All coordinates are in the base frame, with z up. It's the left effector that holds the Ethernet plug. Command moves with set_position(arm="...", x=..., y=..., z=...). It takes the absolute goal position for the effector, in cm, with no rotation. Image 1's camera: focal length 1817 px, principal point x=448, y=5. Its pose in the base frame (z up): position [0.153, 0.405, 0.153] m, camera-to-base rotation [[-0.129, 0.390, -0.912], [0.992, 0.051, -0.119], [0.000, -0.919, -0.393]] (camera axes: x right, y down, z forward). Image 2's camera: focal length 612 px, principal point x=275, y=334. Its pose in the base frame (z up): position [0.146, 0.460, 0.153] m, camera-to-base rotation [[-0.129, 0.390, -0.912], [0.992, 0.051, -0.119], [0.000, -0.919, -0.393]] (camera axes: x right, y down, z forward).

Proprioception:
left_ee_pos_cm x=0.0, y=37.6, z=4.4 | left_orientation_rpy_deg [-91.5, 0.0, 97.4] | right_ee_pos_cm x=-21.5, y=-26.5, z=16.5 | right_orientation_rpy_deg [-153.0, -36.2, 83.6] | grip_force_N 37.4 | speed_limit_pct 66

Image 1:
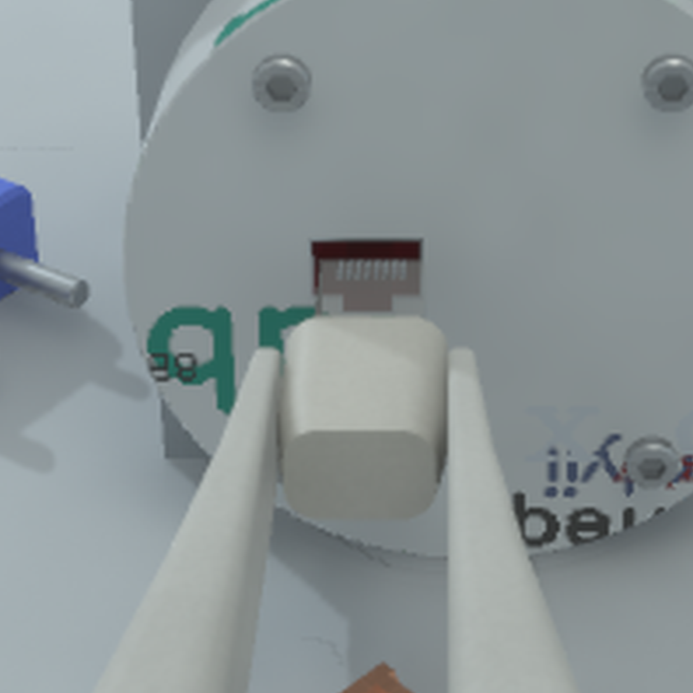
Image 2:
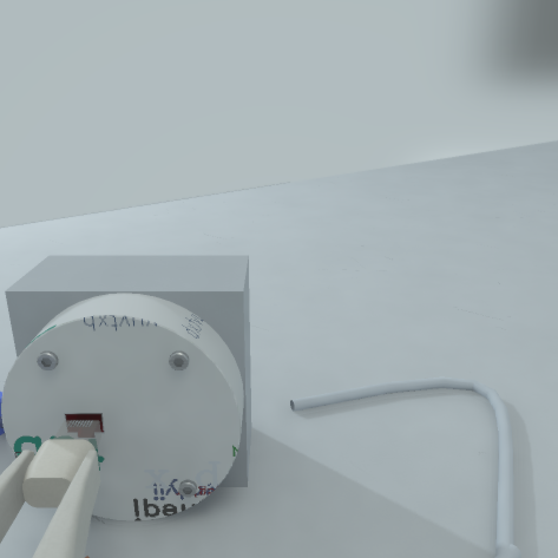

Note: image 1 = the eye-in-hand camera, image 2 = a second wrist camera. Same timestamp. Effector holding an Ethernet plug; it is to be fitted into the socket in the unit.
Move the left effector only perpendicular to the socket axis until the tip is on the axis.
set_position(arm="left", x=0.0, y=37.5, z=4.3)
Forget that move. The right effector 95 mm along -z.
set_position(arm="right", x=-21.5, y=-26.5, z=7.0)
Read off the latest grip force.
37.4 N
